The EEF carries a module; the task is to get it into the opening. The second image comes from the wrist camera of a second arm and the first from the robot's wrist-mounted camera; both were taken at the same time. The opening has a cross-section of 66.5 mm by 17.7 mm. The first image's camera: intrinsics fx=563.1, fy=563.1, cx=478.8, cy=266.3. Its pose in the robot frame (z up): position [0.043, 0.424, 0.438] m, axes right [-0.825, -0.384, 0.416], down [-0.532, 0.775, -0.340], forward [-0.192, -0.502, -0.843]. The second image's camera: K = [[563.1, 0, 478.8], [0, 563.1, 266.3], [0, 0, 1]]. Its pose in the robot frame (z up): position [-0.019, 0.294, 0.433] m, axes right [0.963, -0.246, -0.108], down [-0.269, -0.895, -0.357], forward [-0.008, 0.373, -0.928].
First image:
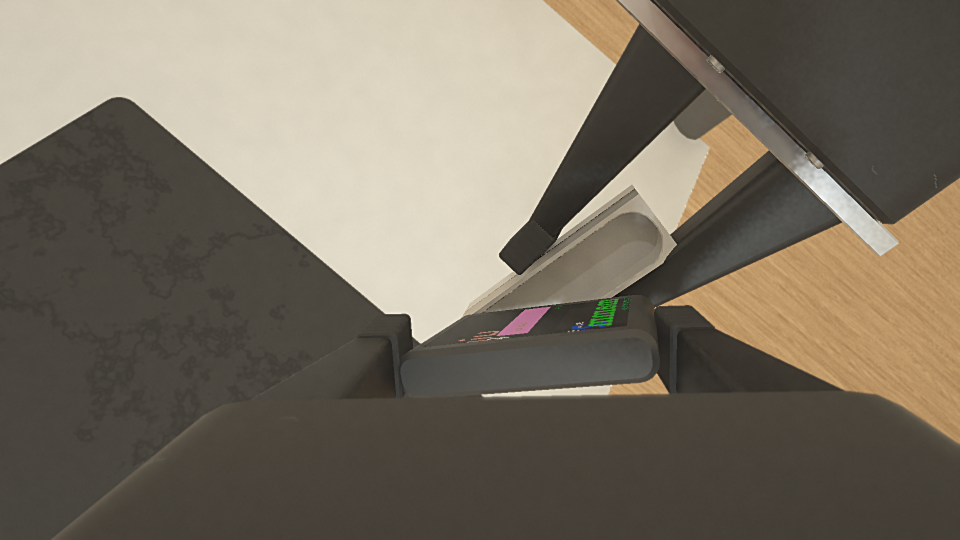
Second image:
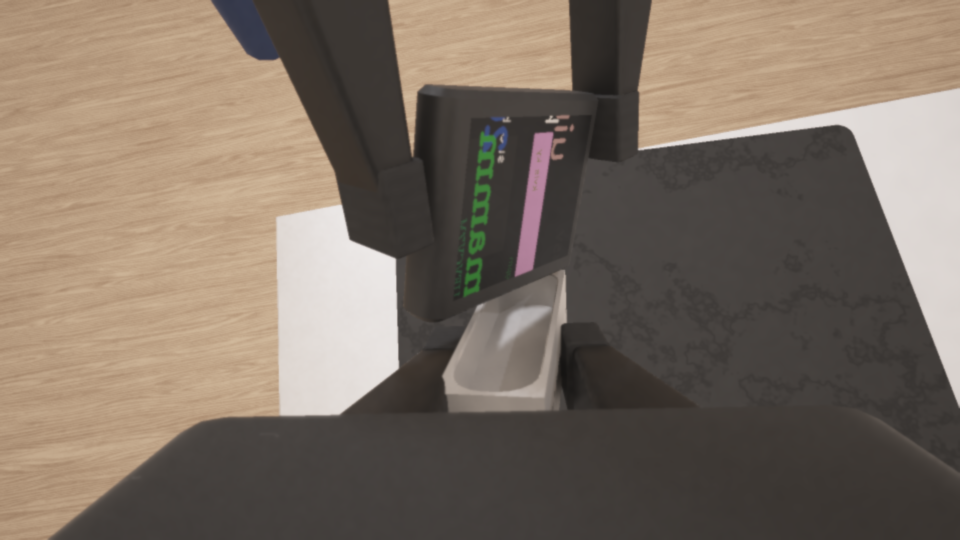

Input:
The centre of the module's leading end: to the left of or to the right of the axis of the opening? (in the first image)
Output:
left

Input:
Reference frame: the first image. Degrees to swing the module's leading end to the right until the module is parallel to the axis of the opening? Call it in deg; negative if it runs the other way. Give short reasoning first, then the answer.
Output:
Leading end at (552, 323)
30 mm back along its center line: (533, 347)
If it were straight, that would be at (546, 364)
The difference has a component of 15.0 px to the left
At about 3.95 px/mm, that's 15.0 / 3.95 = 3.8 mm
Its tail end leans asin(3.8 / 30) = 7° that way, so its leading end points to the right
Answer: -7

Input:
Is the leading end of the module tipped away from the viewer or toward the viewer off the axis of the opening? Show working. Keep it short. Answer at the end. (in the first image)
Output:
Leading end at (552, 323)
30 mm back along its center line: (533, 347)
If it were straight, that would be at (546, 364)
The difference has a component of 14.7 px toward the viewer
At about 3.61 px/mm, that's 14.7 / 3.61 = 4.1 mm
Its tail end leans asin(4.1 / 30) = 8° that way, so its leading end points away from the viewer
Answer: away

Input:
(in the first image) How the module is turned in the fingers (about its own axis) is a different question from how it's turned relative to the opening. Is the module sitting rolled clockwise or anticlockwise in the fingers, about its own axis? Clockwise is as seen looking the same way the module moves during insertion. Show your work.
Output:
Across its leading end, its midline runs from (464, 332) to (649, 312)
Square in the fingers, that would run from (462, 321) to (650, 324)
So it's rolled about 7° anticlockwise
Answer: anticlockwise

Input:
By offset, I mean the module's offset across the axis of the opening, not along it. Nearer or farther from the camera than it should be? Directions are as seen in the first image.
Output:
farther

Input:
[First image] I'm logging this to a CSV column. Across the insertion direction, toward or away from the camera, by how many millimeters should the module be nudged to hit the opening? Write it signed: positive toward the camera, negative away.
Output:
9.3

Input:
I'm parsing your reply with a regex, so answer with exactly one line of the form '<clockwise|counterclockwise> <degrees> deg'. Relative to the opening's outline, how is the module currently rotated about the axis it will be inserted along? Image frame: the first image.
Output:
clockwise 27 deg

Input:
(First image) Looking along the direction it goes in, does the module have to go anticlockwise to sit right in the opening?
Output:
Yes
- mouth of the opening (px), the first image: (563, 289)
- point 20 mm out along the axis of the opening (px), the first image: (561, 311)
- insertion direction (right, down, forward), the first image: [0.17, -0.26, 0.95]
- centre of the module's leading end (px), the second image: (496, 286)
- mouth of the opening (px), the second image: (513, 318)
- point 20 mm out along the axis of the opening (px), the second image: (508, 239)
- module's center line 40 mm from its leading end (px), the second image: (516, 127)
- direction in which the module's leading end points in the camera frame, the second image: [-0.11, 0.93, 0.35]
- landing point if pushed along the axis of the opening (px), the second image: (497, 305)
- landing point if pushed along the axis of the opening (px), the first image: (553, 317)
